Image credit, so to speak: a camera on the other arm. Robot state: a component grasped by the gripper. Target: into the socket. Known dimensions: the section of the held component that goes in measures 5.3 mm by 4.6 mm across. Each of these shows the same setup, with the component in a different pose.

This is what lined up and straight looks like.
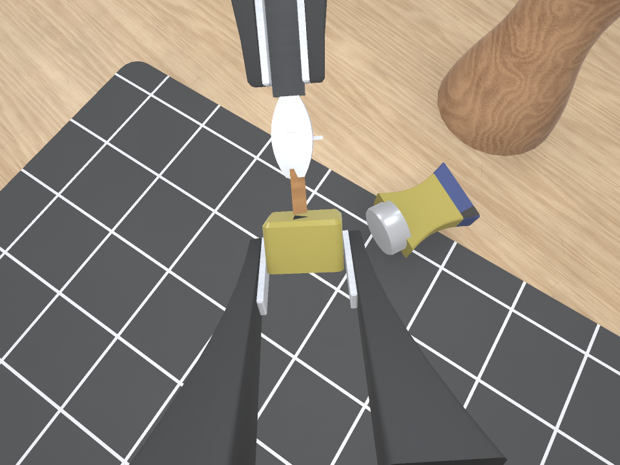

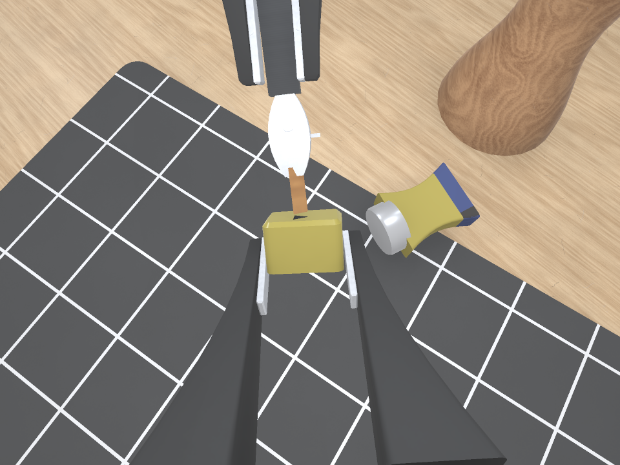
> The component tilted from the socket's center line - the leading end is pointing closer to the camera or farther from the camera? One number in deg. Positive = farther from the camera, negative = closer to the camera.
-1
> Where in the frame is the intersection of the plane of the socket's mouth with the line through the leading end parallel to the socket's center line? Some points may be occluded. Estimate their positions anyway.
x=299, y=218

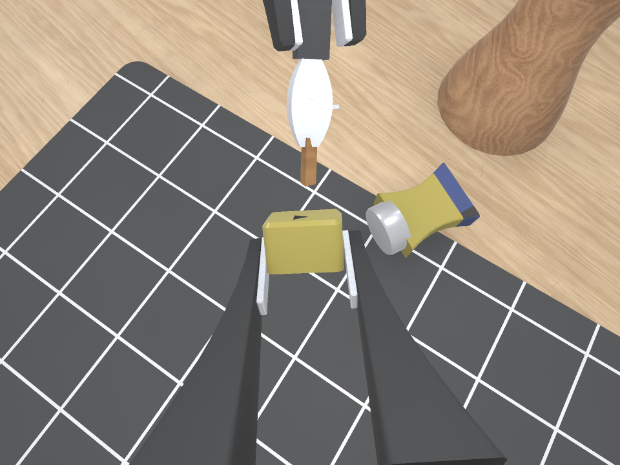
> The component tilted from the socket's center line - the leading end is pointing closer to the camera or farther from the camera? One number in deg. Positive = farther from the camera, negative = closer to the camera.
4
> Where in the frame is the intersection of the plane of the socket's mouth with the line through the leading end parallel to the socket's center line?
x=309, y=218

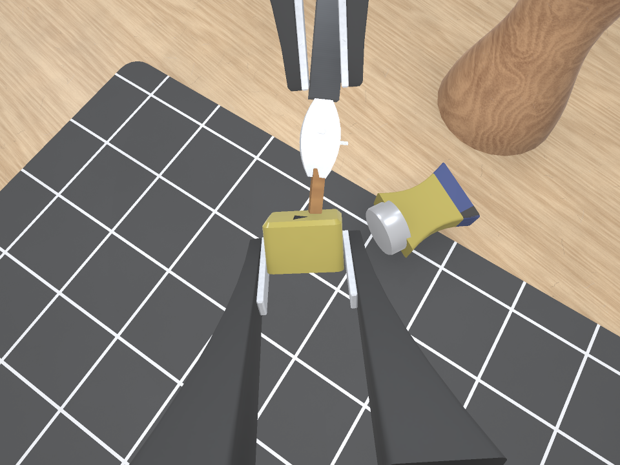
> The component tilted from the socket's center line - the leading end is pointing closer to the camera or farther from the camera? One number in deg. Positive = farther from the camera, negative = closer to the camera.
-6
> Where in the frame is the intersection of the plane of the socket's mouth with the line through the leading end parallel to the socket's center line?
x=313, y=214

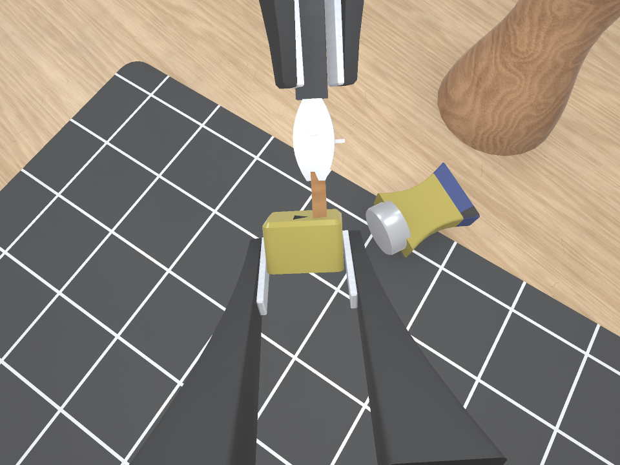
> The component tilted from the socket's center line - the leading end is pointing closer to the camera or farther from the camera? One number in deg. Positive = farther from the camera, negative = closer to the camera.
-1
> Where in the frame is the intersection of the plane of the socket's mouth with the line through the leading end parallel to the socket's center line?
x=318, y=217

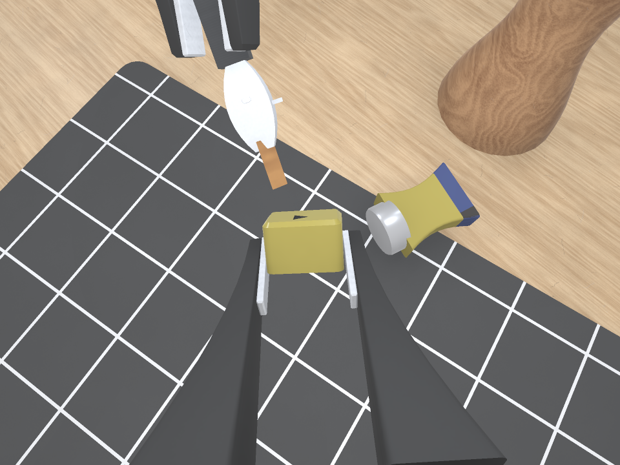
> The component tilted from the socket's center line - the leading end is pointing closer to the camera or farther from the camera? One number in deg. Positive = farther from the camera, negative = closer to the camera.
2
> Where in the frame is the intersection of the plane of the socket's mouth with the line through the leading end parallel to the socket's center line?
x=281, y=223

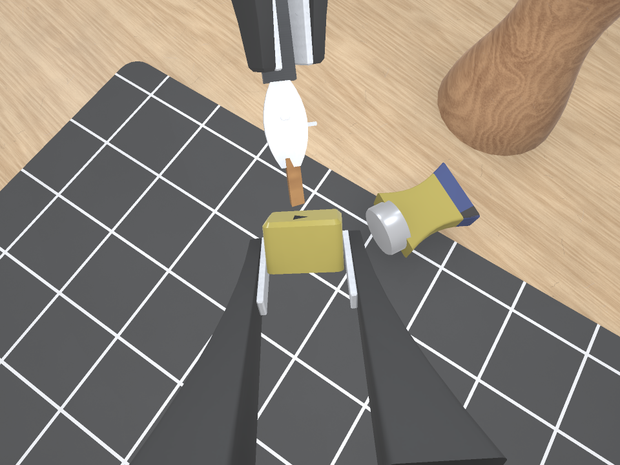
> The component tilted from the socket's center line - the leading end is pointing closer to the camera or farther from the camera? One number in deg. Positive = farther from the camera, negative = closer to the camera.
1
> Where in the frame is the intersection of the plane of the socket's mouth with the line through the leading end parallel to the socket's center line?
x=297, y=221

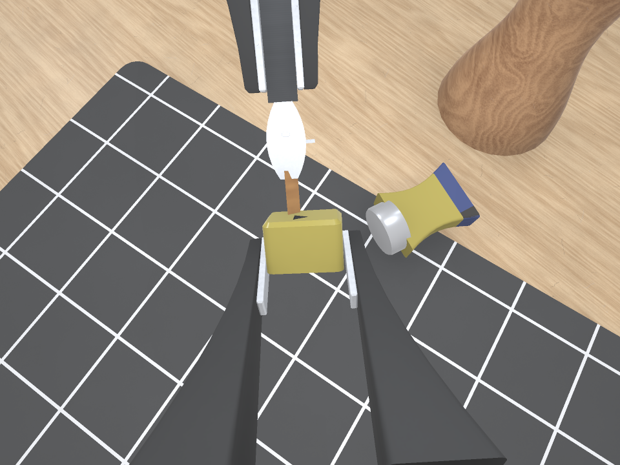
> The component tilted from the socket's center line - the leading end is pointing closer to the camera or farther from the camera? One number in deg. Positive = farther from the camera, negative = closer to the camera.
0
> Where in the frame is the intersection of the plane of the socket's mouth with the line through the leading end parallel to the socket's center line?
x=292, y=213
